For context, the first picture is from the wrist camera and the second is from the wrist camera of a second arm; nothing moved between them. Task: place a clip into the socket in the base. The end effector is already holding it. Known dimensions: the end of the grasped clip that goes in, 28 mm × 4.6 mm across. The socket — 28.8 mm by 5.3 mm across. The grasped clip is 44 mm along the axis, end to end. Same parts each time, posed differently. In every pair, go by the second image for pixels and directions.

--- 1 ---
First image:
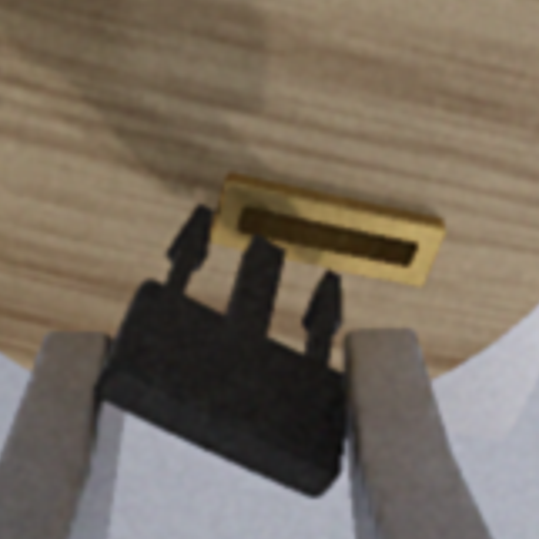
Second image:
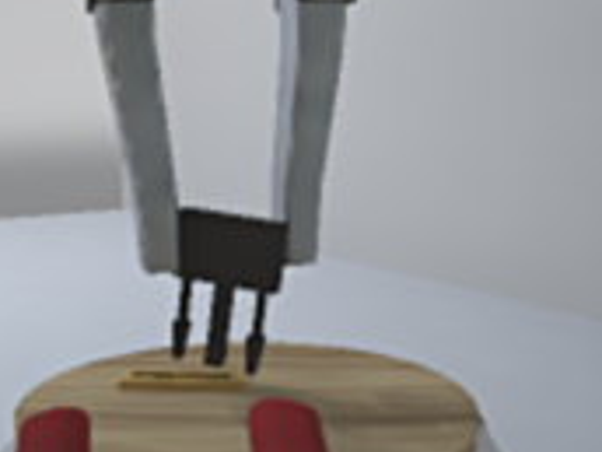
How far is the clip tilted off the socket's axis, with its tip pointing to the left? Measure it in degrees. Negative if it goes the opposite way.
+8

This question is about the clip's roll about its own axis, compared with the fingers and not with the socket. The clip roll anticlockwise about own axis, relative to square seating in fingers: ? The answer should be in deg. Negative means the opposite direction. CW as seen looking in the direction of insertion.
-29

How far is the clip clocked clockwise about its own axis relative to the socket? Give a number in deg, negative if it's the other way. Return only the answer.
+12

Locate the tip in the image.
(214, 365)

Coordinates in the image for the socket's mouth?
(181, 375)

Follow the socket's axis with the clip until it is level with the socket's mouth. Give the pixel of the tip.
(214, 371)

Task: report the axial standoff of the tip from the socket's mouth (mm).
2.0 mm

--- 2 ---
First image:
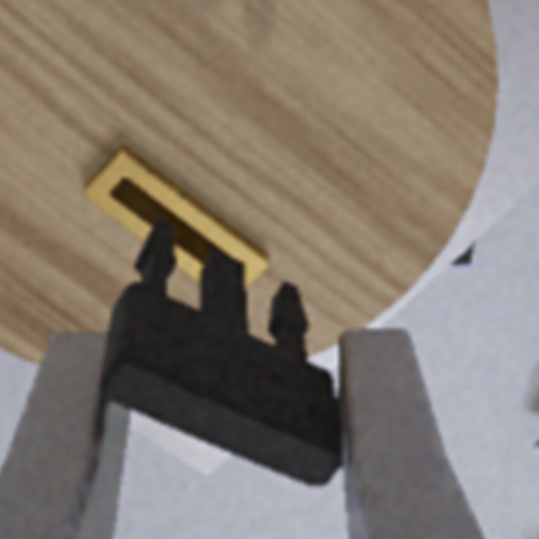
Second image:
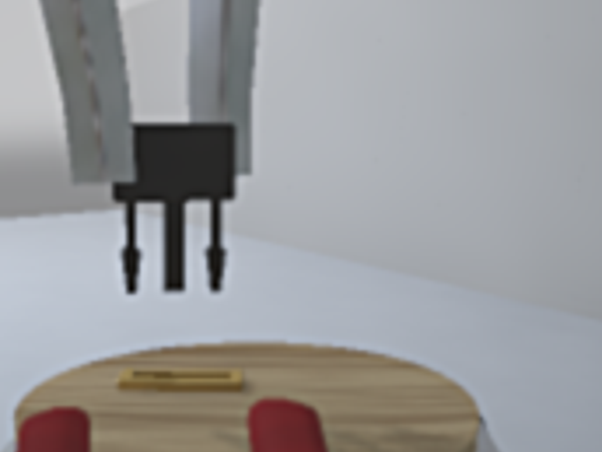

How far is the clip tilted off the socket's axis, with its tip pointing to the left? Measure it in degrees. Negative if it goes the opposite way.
+2

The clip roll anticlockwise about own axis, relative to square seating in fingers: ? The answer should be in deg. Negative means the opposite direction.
-31

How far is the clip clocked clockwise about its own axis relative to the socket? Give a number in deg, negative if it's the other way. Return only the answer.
-12

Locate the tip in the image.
(173, 290)

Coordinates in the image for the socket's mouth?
(181, 375)

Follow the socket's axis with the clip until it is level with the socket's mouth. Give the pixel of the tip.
(175, 389)

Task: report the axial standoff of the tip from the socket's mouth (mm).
27.6 mm

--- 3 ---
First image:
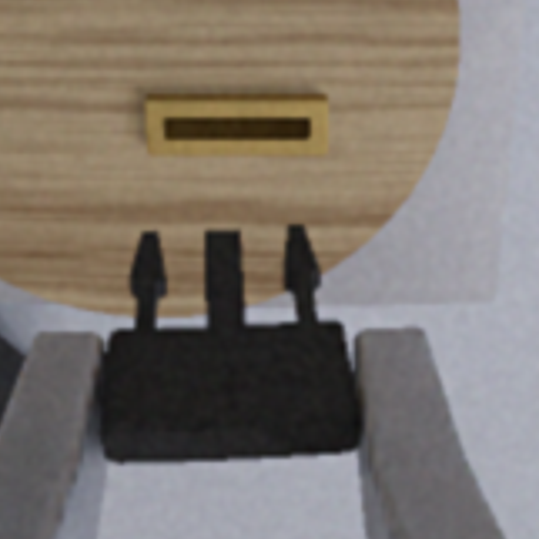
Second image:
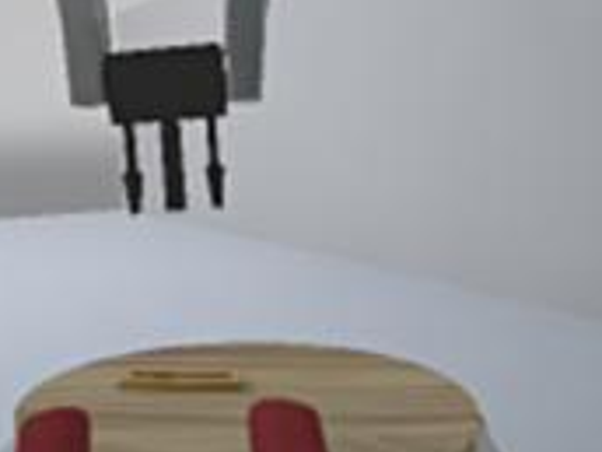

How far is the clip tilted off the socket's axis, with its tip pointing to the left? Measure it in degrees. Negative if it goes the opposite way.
-3

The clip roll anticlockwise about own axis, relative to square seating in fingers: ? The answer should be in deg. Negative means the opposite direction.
0

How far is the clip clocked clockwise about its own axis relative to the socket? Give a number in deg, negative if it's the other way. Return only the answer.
-1

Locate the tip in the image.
(176, 211)

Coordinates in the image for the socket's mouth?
(181, 375)

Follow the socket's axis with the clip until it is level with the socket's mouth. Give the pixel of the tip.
(181, 380)

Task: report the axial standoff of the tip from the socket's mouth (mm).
48.0 mm

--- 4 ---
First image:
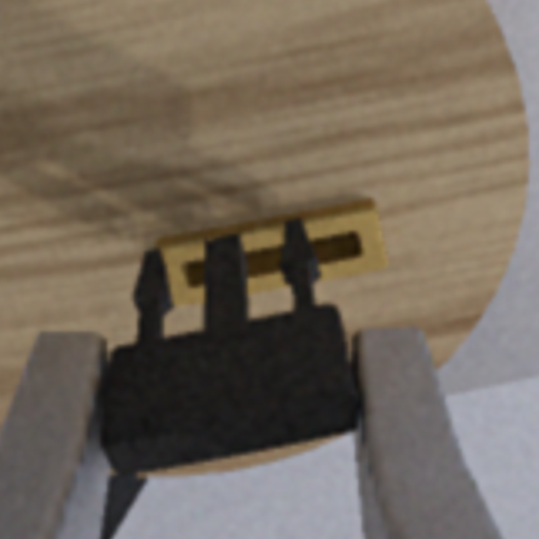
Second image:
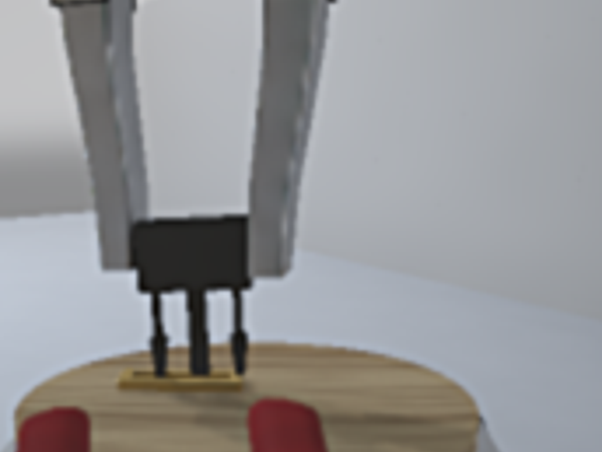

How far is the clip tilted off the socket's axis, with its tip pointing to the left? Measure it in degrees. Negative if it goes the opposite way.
-2

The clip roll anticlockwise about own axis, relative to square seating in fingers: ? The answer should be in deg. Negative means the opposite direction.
+12

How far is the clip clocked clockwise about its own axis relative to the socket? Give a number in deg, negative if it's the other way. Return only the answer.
-1

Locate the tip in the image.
(200, 374)

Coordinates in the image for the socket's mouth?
(181, 375)

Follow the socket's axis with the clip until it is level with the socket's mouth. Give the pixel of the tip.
(200, 381)

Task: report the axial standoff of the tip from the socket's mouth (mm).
1.9 mm

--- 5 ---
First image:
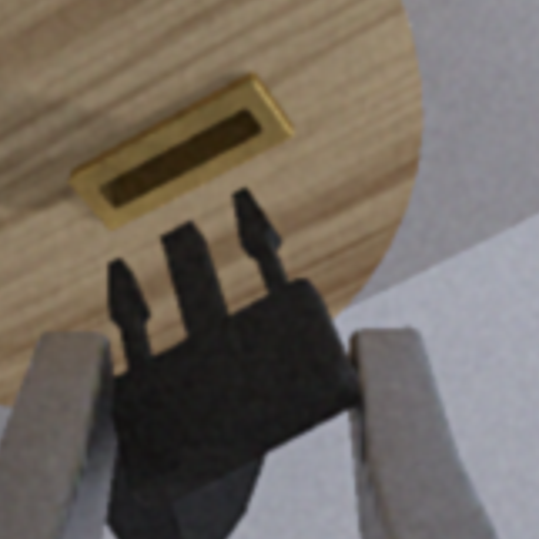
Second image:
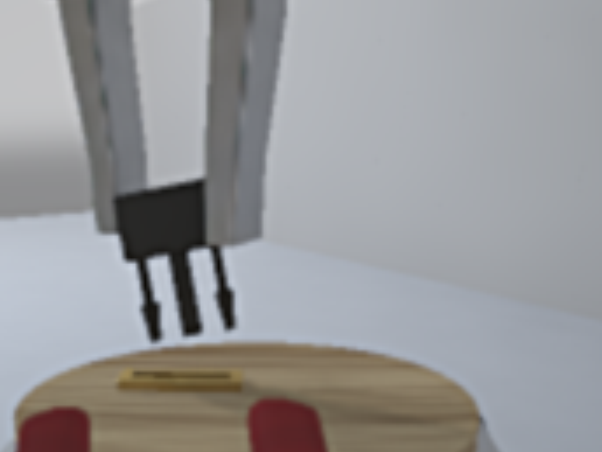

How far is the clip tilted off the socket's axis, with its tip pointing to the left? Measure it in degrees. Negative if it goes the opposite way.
-9

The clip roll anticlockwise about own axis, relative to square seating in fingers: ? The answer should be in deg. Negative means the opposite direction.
+26

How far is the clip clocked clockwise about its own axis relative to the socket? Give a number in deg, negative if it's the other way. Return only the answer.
+4

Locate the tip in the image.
(193, 335)

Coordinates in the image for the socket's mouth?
(181, 375)

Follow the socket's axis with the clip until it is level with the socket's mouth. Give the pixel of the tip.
(193, 368)

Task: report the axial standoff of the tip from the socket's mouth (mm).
10.2 mm
